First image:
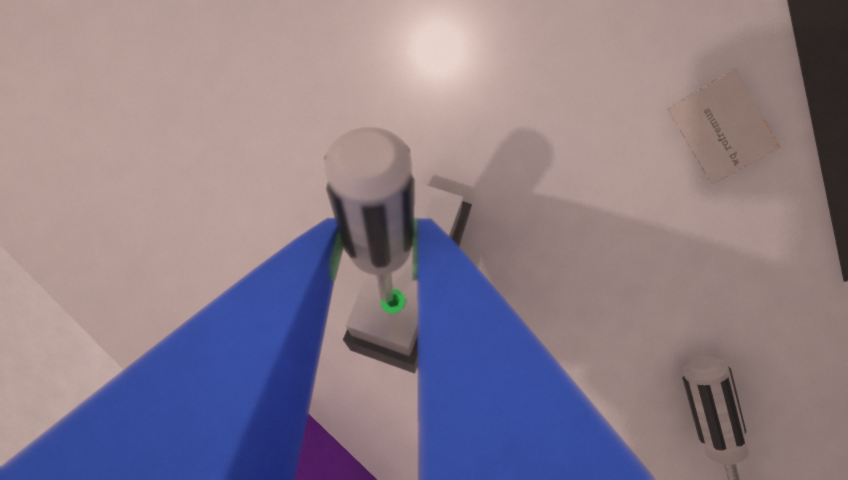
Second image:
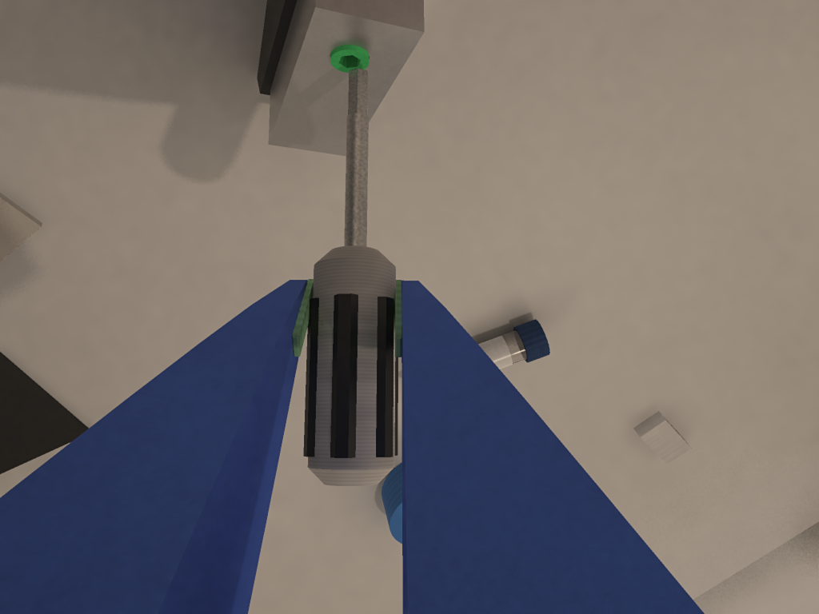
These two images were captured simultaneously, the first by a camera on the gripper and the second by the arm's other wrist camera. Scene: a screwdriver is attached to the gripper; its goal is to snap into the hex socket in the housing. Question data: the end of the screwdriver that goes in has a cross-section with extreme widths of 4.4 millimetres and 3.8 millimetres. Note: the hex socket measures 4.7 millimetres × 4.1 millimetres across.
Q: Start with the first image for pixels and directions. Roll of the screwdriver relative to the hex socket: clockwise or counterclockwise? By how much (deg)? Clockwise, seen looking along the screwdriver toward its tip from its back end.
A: 19.4° counterclockwise
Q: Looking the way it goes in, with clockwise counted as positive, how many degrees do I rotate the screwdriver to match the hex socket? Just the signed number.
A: +19.4
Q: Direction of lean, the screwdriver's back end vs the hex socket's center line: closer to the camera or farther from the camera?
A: Farther
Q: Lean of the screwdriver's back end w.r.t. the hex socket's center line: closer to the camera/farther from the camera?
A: Farther
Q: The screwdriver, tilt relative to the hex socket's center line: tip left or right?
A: Left
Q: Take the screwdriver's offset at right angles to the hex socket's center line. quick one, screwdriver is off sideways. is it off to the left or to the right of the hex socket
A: to the left
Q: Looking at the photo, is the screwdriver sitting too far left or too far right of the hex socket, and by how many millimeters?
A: Too far left, 1.6 mm
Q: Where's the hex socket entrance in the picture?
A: x=392, y=300
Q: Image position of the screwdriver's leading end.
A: x=386, y=296
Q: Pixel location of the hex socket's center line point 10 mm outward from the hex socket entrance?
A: x=391, y=292
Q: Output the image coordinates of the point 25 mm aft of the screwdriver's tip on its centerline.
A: x=383, y=268
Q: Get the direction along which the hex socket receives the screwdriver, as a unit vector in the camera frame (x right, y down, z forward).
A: [0.00, 0.37, 0.93]
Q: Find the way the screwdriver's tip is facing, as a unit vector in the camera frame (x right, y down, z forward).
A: [-0.02, 0.41, 0.91]
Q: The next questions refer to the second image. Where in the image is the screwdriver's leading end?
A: x=358, y=72
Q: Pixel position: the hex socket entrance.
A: x=349, y=61
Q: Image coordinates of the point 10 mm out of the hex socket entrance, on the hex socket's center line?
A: x=349, y=105
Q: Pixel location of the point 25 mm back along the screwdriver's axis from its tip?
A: x=356, y=187
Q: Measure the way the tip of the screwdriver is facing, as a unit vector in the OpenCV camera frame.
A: [0.00, -0.98, 0.18]
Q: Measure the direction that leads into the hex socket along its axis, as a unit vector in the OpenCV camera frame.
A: [-0.02, -0.97, 0.23]
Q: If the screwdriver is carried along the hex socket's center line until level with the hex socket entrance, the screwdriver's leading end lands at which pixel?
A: x=358, y=63
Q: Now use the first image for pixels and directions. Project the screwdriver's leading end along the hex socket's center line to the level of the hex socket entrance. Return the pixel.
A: x=387, y=298
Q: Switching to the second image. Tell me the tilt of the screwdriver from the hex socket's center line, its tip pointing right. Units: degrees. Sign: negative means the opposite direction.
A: 0.8
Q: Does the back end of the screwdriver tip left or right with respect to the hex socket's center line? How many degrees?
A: 0.8° left
